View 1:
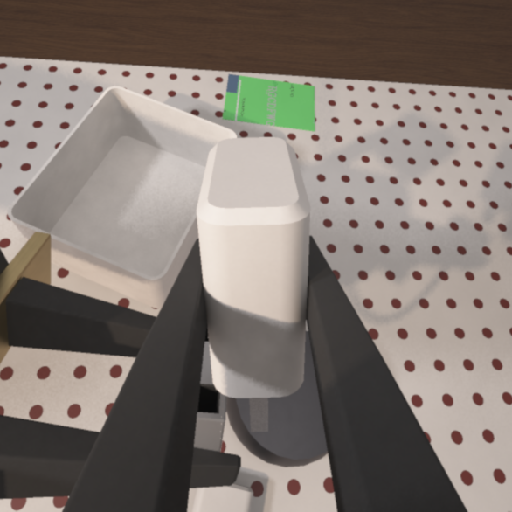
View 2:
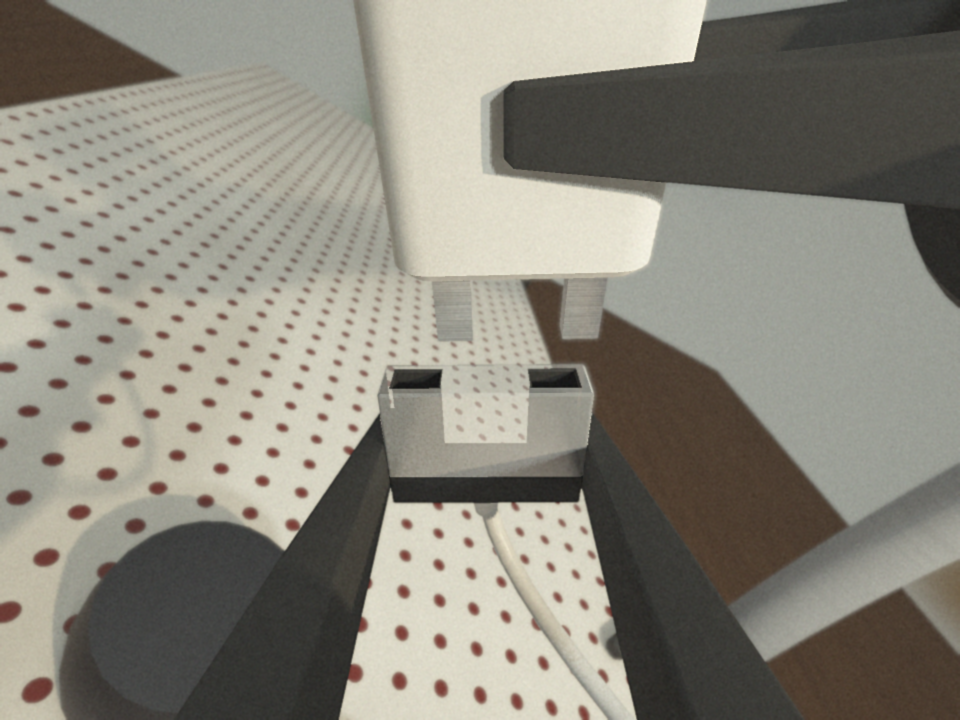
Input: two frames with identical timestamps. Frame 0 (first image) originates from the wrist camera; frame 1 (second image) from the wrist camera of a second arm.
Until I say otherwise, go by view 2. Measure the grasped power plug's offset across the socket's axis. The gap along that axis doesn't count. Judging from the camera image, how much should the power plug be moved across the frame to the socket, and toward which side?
5.3 mm toward the left
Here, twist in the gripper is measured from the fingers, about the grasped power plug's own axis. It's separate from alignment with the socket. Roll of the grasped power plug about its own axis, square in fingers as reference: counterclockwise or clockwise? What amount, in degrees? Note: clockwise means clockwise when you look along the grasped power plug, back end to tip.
0 degrees
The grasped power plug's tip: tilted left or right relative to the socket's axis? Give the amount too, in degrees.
Right, 1 degree
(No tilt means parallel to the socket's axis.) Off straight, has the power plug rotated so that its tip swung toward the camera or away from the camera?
Away from the camera
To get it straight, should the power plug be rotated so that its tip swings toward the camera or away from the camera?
Toward the camera
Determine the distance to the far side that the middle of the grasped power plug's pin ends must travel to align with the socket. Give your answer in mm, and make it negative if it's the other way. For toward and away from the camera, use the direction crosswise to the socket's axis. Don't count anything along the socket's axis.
-12.5
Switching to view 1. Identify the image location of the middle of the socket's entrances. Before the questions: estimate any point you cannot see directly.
(211, 362)
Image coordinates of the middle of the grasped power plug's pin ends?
(258, 381)
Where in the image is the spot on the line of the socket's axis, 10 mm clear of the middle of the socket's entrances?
(214, 334)
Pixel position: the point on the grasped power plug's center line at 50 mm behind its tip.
(253, 210)
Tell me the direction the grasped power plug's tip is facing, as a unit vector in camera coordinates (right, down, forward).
[0.03, 0.89, 0.45]
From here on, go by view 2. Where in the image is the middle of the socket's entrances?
(485, 378)
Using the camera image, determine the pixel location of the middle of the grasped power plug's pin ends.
(516, 335)
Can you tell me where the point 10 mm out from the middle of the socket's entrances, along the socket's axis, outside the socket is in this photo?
(484, 322)
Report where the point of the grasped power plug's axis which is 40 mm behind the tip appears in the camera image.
(523, 85)
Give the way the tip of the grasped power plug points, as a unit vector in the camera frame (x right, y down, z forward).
[0.03, 0.76, 0.65]
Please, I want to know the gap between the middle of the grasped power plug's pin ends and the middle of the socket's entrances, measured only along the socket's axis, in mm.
1.1 mm
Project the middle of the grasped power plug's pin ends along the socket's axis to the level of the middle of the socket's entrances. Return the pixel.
(516, 340)
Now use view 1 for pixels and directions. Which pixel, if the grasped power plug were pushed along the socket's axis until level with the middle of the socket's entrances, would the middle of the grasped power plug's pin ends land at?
(257, 384)
